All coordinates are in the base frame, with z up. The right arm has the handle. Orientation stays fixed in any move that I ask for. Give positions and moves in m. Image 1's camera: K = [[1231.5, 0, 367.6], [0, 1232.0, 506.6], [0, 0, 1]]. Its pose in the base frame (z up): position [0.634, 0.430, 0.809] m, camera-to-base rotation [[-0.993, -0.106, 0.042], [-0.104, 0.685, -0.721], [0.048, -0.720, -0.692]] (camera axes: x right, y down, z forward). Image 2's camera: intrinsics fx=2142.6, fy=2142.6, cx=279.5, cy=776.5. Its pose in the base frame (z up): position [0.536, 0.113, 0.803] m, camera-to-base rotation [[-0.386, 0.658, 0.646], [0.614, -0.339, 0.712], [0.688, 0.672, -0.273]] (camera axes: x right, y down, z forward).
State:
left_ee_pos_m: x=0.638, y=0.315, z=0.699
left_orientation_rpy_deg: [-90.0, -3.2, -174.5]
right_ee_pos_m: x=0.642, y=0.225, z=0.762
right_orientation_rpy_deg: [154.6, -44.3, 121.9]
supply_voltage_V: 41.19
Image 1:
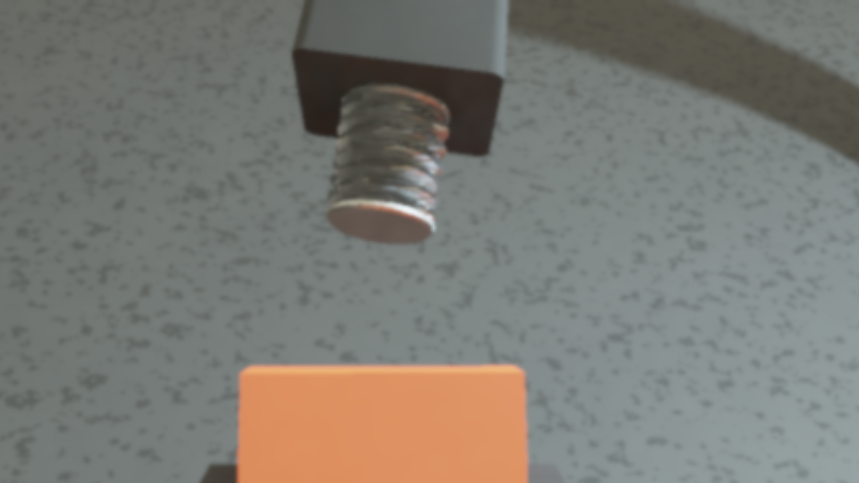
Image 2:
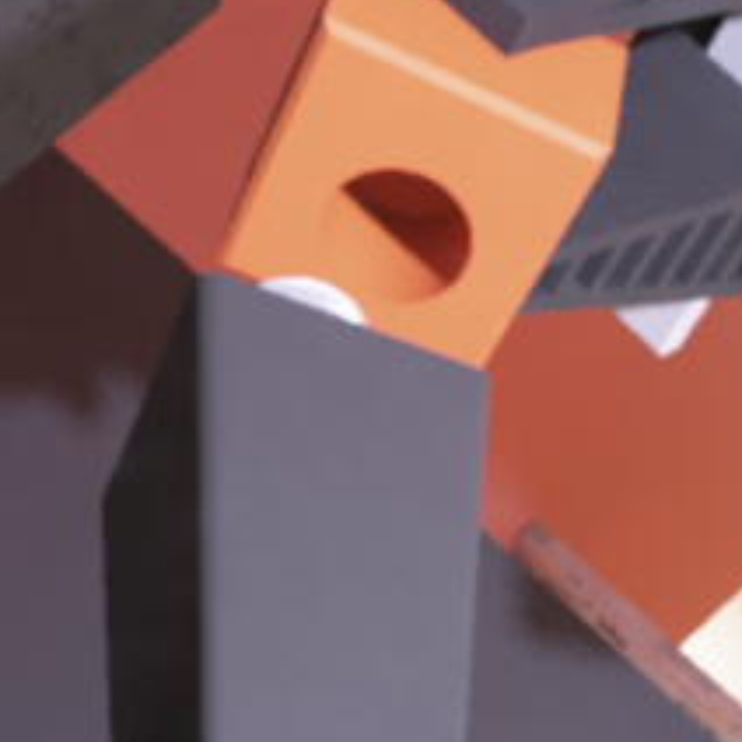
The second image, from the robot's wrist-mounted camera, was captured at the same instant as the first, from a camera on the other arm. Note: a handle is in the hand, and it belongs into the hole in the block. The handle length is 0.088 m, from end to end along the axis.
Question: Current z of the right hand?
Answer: 0.762

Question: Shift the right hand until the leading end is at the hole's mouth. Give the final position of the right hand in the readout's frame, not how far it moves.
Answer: x=0.642, y=0.254, z=0.753
